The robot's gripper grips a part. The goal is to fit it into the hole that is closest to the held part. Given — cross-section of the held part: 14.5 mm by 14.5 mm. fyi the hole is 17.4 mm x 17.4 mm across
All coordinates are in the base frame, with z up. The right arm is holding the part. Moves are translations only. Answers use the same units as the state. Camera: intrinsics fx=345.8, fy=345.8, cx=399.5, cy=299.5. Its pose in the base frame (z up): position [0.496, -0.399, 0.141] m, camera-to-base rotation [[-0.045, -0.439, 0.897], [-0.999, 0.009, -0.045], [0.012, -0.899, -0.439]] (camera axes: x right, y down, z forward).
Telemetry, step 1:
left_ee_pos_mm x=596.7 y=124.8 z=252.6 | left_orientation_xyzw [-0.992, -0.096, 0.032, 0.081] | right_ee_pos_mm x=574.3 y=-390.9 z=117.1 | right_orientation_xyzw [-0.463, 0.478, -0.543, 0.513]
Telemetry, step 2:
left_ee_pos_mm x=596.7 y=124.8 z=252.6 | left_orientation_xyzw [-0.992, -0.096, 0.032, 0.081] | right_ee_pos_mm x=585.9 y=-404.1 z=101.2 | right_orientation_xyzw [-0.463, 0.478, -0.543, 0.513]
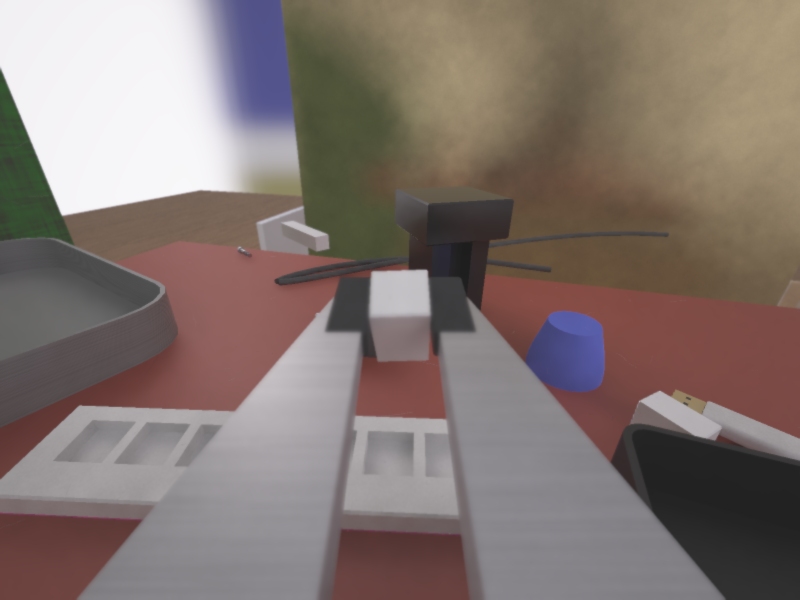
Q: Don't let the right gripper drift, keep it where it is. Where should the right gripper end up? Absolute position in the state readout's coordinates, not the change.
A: x=585.9 y=-404.1 z=101.2
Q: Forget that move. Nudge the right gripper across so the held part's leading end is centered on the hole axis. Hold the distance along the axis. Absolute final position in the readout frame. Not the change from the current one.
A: x=581.1 y=-399.6 z=100.7
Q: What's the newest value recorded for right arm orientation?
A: [-0.463, 0.478, -0.543, 0.513]
